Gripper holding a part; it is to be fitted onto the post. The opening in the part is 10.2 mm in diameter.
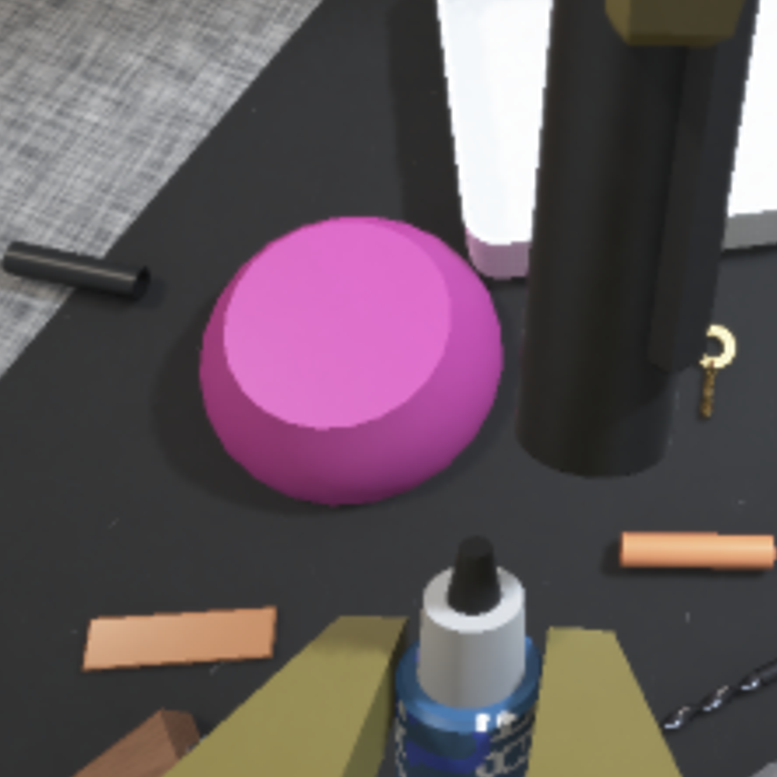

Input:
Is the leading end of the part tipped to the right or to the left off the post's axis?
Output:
left

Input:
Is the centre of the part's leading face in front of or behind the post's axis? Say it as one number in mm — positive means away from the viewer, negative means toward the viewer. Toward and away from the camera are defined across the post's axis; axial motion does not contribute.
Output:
+3.0

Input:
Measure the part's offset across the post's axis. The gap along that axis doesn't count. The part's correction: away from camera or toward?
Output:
Toward the camera.

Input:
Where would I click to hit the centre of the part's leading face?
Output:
(592, 434)

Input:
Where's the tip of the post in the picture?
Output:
(475, 546)

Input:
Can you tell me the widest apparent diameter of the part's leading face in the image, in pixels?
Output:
157 px

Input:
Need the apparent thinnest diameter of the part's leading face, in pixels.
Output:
85 px

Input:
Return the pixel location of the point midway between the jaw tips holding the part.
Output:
(628, 8)

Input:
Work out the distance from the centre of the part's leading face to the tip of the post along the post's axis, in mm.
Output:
9.3 mm

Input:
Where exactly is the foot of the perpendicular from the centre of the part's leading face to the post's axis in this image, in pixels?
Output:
(478, 450)

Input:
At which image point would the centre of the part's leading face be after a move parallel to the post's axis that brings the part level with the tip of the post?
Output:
(585, 527)
